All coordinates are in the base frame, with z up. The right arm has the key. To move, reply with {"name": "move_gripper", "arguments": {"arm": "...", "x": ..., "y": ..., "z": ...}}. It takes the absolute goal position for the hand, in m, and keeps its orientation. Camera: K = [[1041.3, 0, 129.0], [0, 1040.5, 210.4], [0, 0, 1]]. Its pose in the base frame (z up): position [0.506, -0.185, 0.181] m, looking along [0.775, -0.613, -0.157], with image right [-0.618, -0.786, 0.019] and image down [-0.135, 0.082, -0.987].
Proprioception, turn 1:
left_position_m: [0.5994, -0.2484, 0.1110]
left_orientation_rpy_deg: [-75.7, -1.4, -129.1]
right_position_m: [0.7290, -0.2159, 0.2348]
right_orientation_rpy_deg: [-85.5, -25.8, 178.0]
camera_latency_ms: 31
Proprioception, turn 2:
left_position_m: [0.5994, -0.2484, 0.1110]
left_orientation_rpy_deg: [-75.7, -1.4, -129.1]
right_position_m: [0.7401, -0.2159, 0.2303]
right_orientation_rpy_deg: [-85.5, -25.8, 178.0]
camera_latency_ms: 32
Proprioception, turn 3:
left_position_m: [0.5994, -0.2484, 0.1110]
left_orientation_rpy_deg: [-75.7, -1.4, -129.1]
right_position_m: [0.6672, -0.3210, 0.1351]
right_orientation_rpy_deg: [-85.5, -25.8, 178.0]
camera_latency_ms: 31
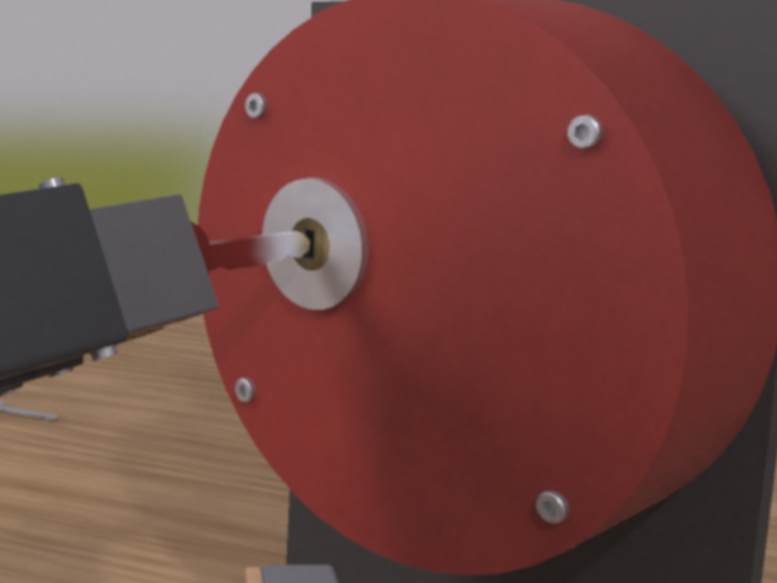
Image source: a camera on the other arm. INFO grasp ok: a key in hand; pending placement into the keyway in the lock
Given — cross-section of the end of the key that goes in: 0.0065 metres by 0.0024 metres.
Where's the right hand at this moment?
[0.6672, -0.3210, 0.1351]
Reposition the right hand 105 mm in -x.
{"name": "move_gripper", "arguments": {"arm": "right", "x": 0.5622, "y": -0.3210, "z": 0.1351}}
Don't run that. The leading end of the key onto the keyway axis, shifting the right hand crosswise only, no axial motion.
{"name": "move_gripper", "arguments": {"arm": "right", "x": 0.6673, "y": -0.3210, "z": 0.1349}}
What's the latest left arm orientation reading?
[-75.7, -1.4, -129.1]
